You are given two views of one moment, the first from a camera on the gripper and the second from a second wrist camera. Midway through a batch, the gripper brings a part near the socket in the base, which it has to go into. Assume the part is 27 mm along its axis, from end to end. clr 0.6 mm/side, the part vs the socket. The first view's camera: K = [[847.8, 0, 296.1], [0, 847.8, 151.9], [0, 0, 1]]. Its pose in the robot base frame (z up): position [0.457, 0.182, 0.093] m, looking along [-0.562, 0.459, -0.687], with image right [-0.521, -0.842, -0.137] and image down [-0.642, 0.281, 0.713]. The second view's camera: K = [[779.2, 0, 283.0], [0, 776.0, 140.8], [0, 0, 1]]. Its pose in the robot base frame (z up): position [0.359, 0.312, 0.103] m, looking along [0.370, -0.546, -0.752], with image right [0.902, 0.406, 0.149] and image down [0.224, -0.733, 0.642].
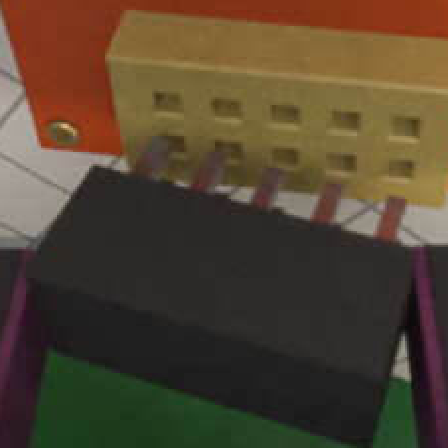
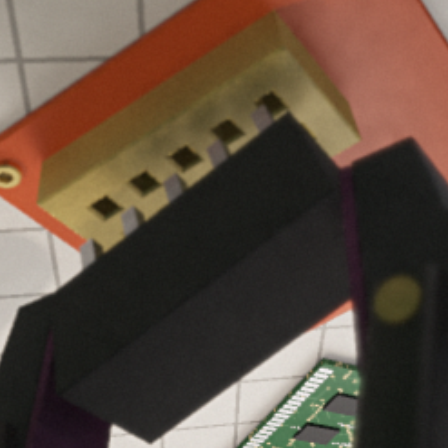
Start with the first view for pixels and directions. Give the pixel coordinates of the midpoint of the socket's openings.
x=283, y=138
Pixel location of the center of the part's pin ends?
x=276, y=193
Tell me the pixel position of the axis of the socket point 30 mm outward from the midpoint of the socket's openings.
x=244, y=326
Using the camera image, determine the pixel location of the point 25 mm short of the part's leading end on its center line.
x=204, y=351
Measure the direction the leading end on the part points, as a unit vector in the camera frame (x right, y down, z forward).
[0.31, -0.69, 0.66]
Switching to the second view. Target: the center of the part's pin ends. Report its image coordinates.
x=191, y=196
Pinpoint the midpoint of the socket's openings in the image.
x=200, y=173
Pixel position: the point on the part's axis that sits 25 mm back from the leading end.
x=231, y=318
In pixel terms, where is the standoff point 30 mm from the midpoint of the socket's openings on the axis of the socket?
x=216, y=330
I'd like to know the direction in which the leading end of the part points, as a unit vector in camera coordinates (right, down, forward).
[-0.29, -0.54, 0.79]
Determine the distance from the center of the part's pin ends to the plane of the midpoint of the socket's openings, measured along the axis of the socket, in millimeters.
7.5 mm
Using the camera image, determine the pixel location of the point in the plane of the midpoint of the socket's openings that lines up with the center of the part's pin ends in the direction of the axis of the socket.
x=188, y=163
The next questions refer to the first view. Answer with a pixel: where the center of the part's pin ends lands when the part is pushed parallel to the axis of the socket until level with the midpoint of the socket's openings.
x=284, y=153
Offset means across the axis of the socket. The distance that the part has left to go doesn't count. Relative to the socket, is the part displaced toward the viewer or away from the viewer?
Away from the viewer
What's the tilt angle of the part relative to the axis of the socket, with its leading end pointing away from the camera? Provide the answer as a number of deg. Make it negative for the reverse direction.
-2
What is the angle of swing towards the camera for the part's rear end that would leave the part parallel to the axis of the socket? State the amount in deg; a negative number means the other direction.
2
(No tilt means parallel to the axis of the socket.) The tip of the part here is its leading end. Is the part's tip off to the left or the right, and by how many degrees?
The right, 10°
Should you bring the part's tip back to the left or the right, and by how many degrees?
The left, 10°
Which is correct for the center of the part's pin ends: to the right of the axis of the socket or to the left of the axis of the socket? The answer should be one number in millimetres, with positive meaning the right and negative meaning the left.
0.5
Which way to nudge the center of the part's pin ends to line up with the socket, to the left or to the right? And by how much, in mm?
left, 0.5 mm
